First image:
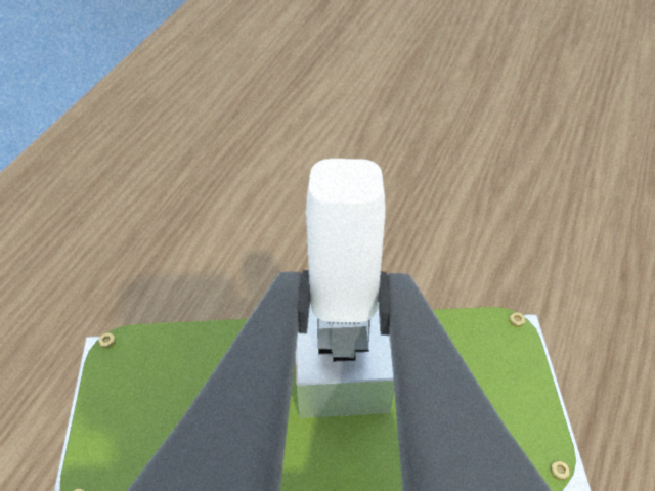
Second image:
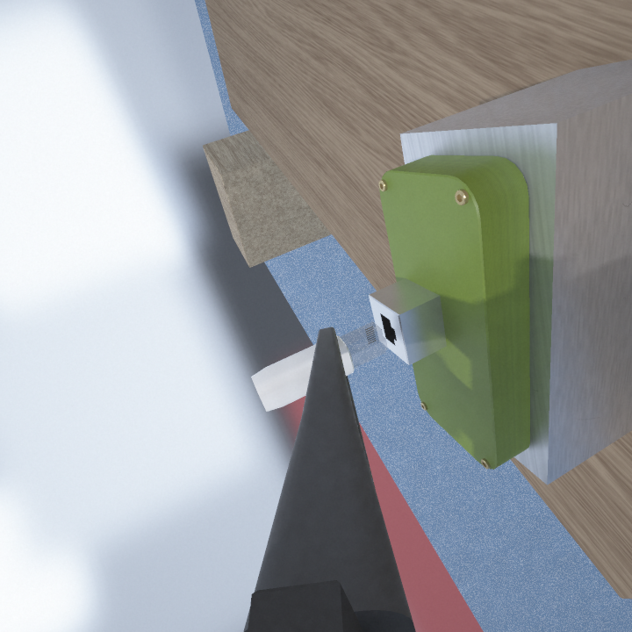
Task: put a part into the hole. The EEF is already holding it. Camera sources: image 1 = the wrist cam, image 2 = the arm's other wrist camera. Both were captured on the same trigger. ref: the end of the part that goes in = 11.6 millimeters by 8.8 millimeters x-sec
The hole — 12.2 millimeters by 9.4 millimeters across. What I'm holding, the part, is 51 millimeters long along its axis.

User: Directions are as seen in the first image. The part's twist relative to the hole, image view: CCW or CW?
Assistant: CW
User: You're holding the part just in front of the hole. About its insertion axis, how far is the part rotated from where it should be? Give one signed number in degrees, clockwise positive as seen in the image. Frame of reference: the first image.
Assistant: +5°
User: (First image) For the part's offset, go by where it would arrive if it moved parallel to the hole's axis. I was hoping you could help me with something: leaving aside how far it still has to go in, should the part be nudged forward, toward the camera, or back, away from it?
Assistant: back
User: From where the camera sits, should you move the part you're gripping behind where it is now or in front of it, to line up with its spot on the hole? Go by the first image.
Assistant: Behind
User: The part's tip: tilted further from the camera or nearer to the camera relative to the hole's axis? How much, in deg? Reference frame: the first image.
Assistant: nearer, 1 degree
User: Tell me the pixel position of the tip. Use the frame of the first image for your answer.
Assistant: (343, 337)
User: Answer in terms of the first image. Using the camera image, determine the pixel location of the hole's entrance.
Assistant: (342, 340)
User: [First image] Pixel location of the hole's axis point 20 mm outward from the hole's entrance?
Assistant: (343, 292)
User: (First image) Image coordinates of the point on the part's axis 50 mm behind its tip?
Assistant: (345, 182)
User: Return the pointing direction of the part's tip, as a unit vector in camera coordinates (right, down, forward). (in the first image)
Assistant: [0.01, 0.65, 0.76]
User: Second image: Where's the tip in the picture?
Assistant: (379, 337)
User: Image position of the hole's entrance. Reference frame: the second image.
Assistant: (387, 329)
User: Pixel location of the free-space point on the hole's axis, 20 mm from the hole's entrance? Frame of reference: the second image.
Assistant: (343, 350)
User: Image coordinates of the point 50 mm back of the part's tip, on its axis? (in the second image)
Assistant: (260, 393)
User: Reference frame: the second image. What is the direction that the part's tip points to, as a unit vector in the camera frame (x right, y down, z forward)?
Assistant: [0.90, -0.40, 0.19]
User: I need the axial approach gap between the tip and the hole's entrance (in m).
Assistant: 0.0050 m
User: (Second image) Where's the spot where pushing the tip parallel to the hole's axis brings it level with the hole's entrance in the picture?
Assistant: (390, 331)
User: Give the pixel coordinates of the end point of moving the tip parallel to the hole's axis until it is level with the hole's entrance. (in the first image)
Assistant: (343, 348)
